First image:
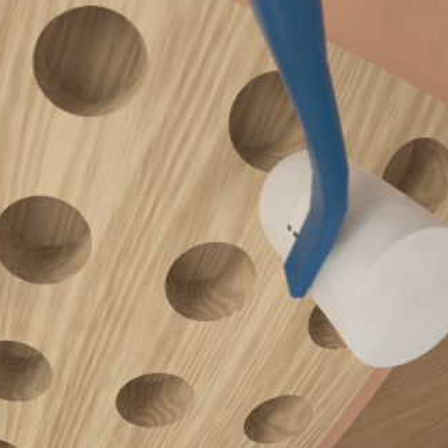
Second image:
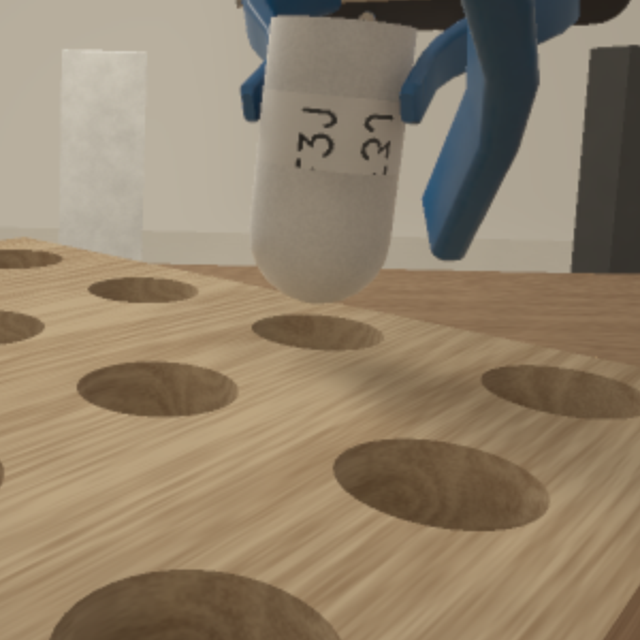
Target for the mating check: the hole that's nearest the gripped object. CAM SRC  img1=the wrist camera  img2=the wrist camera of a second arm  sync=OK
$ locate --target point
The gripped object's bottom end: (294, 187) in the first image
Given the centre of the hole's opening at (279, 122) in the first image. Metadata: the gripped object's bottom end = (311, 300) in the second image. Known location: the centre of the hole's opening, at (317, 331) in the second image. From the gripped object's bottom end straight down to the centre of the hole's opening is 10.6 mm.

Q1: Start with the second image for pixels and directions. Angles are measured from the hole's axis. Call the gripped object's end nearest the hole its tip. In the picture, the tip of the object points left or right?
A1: left
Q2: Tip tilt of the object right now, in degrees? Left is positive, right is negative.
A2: +4°
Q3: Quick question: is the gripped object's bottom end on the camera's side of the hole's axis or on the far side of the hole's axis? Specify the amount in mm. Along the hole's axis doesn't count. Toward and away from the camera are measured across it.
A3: 15.1 mm to the camera's side
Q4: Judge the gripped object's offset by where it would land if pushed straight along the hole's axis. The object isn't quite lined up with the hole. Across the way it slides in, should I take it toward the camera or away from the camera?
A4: away
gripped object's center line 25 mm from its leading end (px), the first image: (337, 226)
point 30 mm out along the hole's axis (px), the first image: (323, 156)
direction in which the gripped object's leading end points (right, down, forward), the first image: [-0.07, -0.47, 0.88]
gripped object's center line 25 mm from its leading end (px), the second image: (324, 181)
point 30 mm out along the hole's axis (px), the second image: (324, 199)
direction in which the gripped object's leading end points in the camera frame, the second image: [-0.09, 0.99, 0.13]
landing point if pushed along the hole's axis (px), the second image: (308, 349)
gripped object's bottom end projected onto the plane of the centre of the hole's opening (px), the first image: (281, 174)
